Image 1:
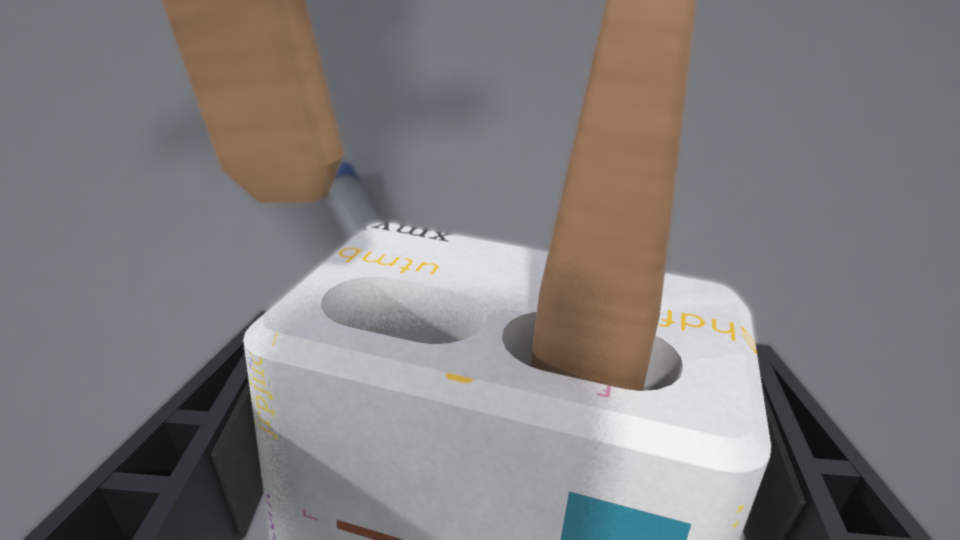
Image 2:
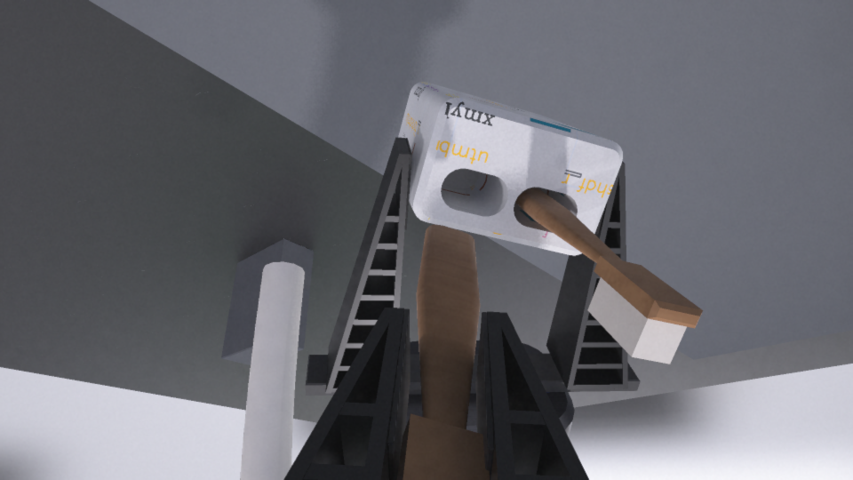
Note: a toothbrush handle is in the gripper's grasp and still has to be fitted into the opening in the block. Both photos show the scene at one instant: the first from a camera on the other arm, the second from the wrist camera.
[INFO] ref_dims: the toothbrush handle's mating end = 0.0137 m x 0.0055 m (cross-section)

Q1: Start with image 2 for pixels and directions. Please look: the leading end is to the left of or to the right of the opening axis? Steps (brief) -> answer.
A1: Leading end at [450, 233], opening at [475, 192]
Gap along the axis ≈ 16.9 mm
Pushed straight in, it lands at [439, 215]
Its miss has a component of 35.2 px left
Scale that way ≈ 3.24 px/mm
Offset = 35.2 / 3.24 = 10.9 mm
So: Left
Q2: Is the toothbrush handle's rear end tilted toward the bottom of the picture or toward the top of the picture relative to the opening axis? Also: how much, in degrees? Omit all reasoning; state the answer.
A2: Down, 1°
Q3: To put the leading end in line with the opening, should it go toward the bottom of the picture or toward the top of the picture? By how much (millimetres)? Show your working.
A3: Leading end at [450, 233], opening at [475, 192]
Gap along the axis ≈ 16.9 mm
Pushed straight in, it lands at [439, 215]
Its miss has a component of 21.4 px toward the bottom of the picture
Scale that way ≈ 3.18 px/mm
Offset = 21.4 / 3.18 = 6.7 mm
So: Up, 6.7 mm
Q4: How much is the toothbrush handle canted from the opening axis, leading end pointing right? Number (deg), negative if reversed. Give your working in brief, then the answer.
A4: Leading end at [450, 233]
50 mm back along its center line: [447, 321]
If it were straight, that would be at [499, 315]
The difference has a component of 50.5 px left
At about 5.04 px/mm, that's 50.5 / 5.04 = 10.0 mm
Its rear end leans asin(10.0 / 50) = 12° that way, so its leading end points right
So: 12
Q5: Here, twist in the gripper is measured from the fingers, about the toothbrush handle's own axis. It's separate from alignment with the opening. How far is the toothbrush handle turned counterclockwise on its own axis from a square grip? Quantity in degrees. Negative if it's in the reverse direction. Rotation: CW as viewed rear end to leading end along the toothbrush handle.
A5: -16
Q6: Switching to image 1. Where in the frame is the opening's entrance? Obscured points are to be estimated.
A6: [403, 307]
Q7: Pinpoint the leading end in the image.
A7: [292, 196]
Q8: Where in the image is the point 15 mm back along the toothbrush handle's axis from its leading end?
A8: [247, 47]
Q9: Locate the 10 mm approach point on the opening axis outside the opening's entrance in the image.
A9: [403, 235]
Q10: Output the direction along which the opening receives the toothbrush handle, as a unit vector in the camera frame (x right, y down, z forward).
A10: [-0.06, 0.88, 0.47]
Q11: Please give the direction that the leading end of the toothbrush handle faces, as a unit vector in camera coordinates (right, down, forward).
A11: [0.14, 0.87, 0.48]
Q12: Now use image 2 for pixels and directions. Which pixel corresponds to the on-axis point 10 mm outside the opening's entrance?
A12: [483, 201]
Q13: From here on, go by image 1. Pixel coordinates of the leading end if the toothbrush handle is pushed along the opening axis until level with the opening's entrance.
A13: [303, 332]
